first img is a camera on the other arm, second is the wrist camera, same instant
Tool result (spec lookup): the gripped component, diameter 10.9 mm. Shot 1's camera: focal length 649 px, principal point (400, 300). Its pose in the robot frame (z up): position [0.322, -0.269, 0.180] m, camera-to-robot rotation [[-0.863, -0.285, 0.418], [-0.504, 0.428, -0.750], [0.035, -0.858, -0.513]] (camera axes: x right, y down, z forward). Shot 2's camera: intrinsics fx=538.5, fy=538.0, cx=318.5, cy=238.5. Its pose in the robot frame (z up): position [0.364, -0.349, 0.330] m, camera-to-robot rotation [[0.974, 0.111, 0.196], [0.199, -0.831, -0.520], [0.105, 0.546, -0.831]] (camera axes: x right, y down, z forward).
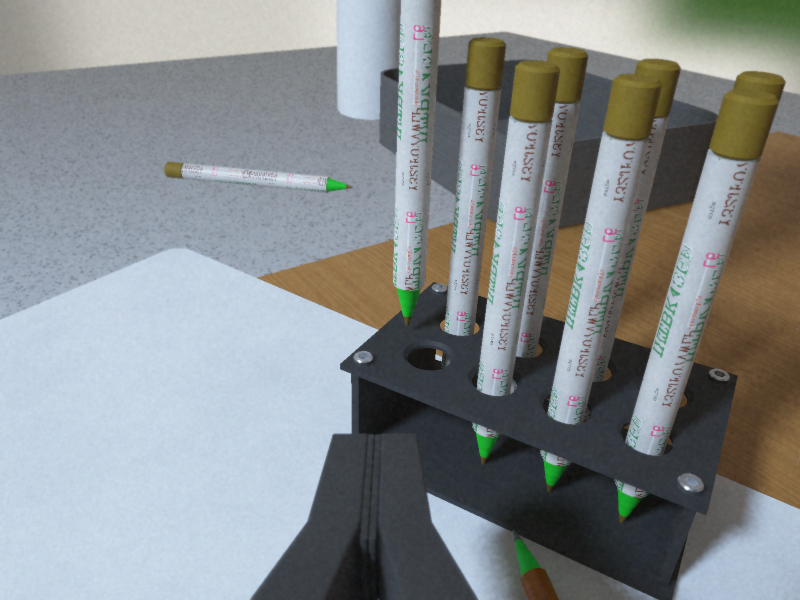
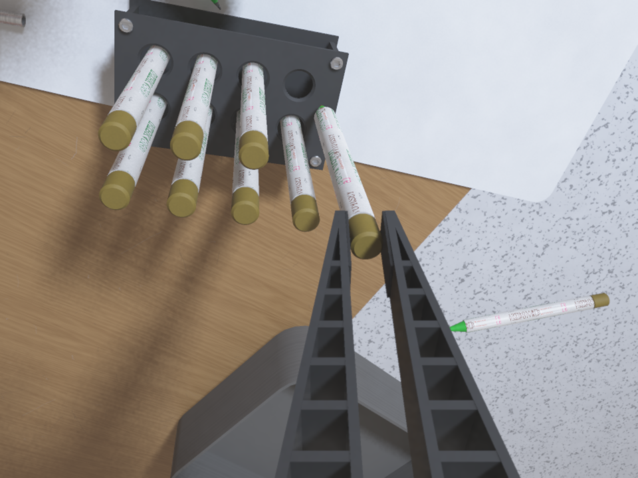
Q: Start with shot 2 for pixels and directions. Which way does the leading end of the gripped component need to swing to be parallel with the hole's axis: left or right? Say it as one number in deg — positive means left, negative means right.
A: 0
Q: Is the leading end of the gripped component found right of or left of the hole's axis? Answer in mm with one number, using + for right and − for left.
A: 8.3
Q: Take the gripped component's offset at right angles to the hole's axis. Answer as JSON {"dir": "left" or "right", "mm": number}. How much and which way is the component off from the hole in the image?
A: {"dir": "right", "mm": 8.3}
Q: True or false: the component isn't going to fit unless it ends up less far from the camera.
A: True
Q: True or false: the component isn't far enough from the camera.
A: False
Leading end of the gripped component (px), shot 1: (407, 324)
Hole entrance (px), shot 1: (428, 354)
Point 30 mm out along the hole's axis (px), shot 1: (434, 277)
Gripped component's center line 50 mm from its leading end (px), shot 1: (413, 191)
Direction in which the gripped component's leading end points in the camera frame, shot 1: [-0.03, 0.86, 0.51]
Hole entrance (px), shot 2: (299, 85)
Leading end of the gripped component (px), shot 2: (321, 106)
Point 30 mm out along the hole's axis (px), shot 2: (303, 105)
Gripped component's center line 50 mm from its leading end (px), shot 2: (333, 143)
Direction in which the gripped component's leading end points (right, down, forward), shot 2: [-0.11, -0.54, 0.83]
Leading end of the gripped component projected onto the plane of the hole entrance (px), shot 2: (320, 103)
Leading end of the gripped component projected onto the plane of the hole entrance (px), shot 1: (406, 332)
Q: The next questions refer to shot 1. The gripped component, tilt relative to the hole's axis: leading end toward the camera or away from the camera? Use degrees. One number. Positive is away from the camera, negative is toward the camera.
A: 0
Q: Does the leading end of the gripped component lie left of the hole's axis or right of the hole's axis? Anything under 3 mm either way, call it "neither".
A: Left
